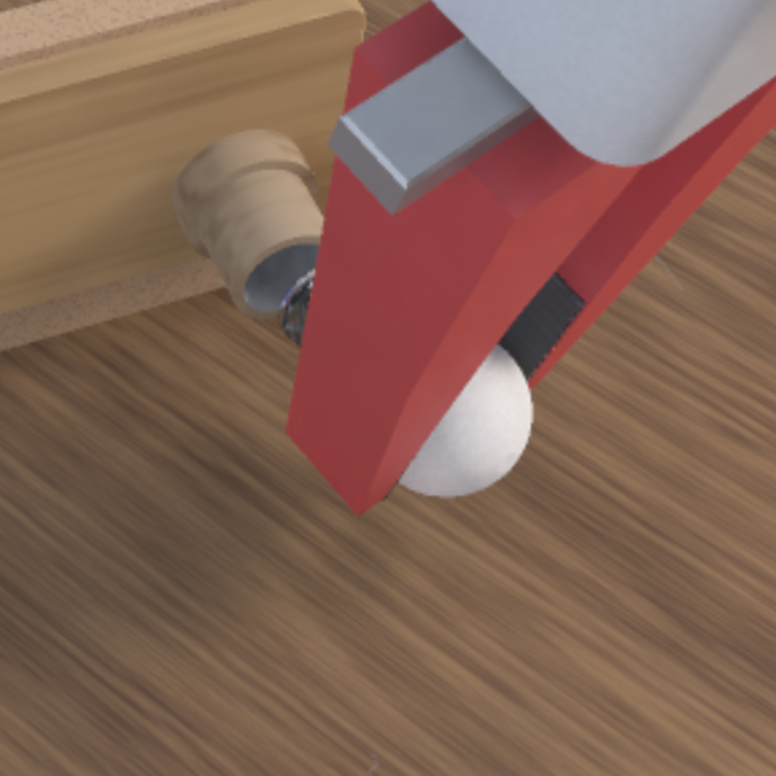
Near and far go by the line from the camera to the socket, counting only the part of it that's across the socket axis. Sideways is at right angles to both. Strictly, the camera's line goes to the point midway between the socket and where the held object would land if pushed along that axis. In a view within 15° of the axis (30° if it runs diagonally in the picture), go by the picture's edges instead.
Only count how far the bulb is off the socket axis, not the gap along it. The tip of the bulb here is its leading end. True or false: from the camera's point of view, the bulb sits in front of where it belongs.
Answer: False
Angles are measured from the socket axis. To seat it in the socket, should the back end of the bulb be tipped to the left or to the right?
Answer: left
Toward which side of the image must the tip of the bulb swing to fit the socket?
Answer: Right
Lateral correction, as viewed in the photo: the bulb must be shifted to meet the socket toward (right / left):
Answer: Left
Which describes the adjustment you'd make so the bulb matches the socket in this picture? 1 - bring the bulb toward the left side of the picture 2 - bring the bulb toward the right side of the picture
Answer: 1
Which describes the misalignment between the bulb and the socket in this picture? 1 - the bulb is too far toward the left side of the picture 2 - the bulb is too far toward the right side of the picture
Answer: 2
